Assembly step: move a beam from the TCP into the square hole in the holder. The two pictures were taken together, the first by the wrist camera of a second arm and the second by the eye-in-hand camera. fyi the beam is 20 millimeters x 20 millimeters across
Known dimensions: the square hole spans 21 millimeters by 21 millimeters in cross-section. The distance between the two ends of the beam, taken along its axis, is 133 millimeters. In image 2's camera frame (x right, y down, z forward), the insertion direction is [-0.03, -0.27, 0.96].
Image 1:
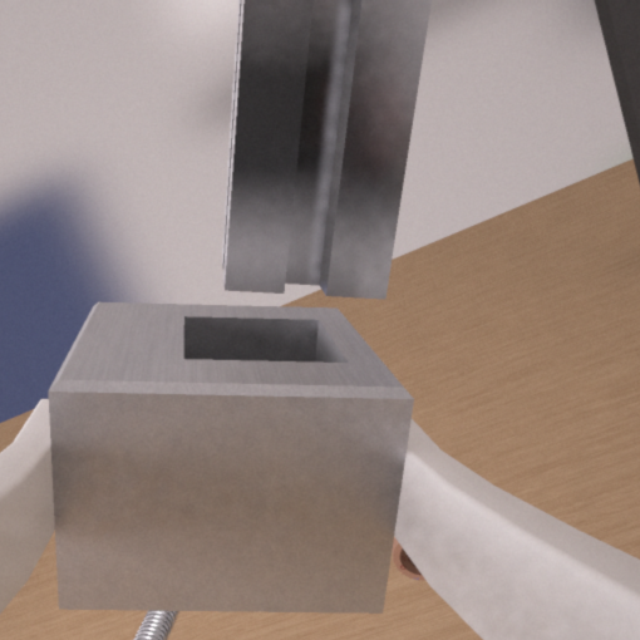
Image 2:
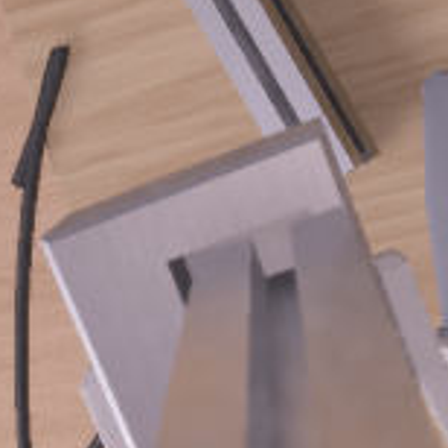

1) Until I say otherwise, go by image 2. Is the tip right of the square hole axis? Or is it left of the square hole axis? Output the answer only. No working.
Right
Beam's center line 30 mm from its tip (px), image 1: (320, 34)
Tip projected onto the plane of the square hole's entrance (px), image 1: (290, 337)

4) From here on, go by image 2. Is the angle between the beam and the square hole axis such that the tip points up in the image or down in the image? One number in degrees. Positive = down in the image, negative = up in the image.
-1
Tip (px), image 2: (295, 301)
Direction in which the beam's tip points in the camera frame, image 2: [-0.06, -0.28, 0.96]
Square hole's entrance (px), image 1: (258, 337)
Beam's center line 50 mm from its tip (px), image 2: (306, 390)
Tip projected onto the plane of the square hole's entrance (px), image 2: (295, 291)
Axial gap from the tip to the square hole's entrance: 0.0086 m
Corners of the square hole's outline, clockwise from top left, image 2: (166, 261), (308, 206), (362, 348), (223, 401)
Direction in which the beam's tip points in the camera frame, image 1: [-0.05, 0.93, 0.36]

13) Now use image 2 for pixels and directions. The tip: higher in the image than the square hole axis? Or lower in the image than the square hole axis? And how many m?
Higher, 0.0020 m

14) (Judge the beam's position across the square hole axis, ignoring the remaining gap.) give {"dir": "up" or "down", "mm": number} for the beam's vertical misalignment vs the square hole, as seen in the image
{"dir": "up", "mm": 2.0}
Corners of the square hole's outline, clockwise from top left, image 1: (184, 316), (318, 319), (348, 362), (183, 359)
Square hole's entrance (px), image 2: (265, 305)

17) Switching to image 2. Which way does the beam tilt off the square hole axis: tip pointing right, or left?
Left
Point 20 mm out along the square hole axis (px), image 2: (261, 332)
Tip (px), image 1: (295, 277)

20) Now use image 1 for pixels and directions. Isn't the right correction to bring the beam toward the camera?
Yes
